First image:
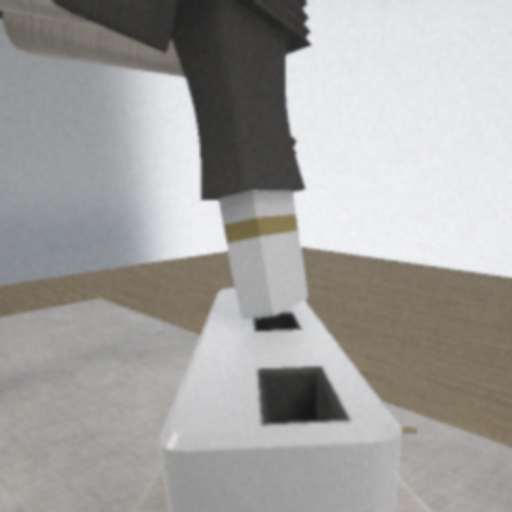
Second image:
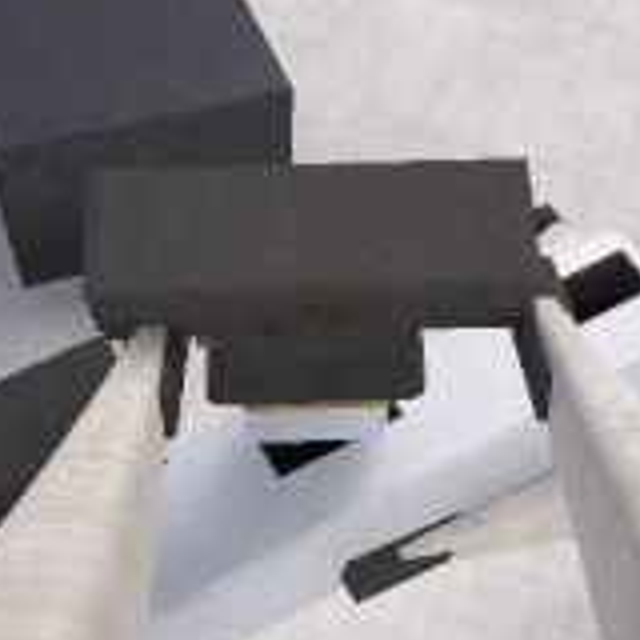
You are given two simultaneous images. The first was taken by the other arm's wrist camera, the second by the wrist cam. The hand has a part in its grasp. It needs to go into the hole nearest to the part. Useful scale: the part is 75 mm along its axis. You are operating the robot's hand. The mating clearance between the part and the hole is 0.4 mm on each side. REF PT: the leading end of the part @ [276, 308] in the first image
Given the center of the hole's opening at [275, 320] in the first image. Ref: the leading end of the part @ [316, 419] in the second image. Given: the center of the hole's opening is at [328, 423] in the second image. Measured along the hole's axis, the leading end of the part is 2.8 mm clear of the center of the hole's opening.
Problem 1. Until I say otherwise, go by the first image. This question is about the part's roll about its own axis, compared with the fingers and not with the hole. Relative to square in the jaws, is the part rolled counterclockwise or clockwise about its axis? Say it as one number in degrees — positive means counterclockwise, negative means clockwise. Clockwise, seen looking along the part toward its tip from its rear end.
-0.1
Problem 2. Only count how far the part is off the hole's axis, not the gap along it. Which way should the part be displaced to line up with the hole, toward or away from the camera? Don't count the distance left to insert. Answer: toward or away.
toward
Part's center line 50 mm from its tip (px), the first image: [240, 90]
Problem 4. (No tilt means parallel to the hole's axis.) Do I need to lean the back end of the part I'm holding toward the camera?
Yes.
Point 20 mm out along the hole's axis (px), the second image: [325, 372]
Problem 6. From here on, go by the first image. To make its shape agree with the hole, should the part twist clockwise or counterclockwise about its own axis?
Counterclockwise
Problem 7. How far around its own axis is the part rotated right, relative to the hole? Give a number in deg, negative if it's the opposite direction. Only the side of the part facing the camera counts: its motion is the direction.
-26.5
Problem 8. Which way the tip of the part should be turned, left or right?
It should be turned to the left.
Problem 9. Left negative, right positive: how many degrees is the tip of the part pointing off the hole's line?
8.1°
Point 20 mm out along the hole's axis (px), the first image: [273, 240]
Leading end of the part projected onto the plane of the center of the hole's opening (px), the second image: [317, 425]
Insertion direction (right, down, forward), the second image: [0.00, 0.48, 0.88]
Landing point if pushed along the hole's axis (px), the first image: [277, 319]
